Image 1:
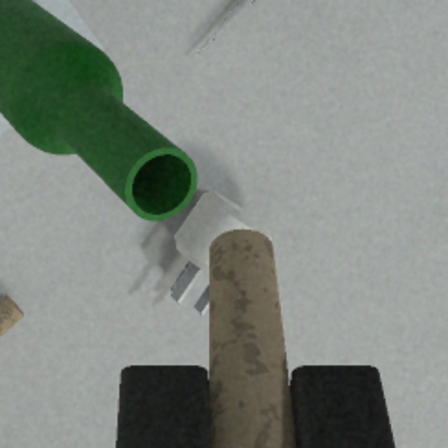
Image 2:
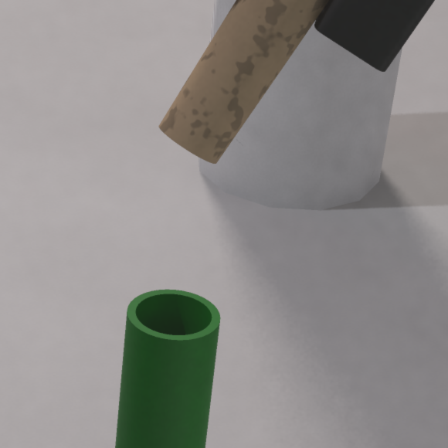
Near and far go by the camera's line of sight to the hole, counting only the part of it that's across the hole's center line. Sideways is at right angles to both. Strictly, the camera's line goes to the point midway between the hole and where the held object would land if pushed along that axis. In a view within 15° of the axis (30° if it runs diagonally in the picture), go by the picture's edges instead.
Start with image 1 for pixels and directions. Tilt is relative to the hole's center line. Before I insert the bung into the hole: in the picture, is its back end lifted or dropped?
Dropped
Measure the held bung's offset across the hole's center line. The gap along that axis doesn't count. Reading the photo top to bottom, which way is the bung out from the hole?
Toward the top
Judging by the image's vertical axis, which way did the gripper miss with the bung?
Up
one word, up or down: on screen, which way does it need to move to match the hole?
down
